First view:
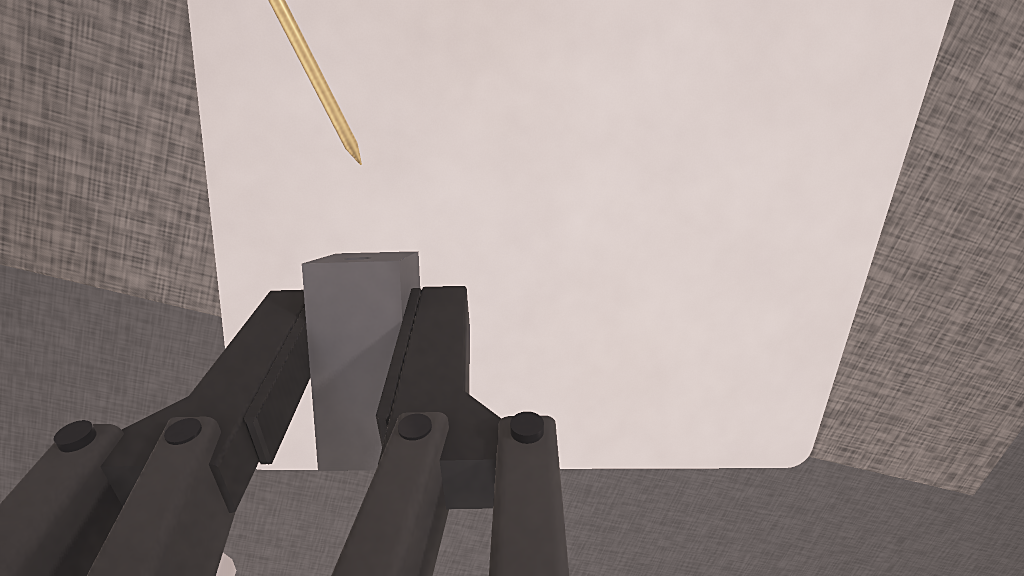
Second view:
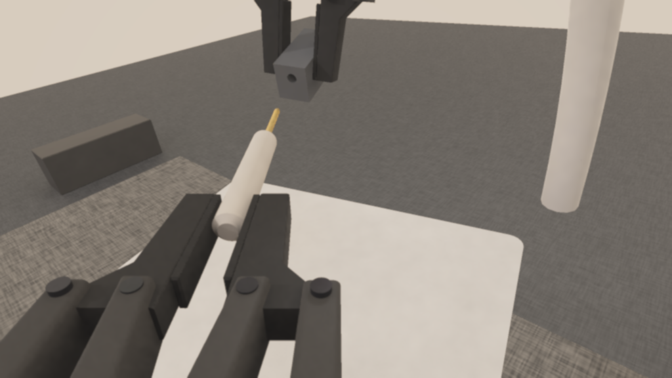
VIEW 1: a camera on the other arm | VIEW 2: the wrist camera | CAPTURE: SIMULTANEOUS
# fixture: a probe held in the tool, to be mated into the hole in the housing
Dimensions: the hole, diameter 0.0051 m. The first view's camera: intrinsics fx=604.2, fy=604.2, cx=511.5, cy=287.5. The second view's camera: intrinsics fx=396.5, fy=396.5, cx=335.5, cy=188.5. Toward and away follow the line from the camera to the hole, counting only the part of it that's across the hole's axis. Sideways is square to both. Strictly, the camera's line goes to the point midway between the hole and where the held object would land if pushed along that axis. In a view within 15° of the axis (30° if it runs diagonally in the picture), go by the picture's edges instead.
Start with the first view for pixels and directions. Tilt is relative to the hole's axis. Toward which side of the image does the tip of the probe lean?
Right
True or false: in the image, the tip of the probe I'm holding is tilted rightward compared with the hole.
True
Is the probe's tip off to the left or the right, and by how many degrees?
The right, 23.7°
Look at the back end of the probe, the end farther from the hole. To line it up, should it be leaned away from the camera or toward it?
Away
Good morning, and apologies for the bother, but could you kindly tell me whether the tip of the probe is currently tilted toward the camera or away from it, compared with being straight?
Away
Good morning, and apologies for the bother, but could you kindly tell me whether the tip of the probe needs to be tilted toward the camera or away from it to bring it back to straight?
Toward
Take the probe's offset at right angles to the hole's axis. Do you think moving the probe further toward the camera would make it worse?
No
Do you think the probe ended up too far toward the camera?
No
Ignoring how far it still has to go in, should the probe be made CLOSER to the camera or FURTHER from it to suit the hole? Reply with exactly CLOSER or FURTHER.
CLOSER
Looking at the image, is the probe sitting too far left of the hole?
No
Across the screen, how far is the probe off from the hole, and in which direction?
2 mm to the right
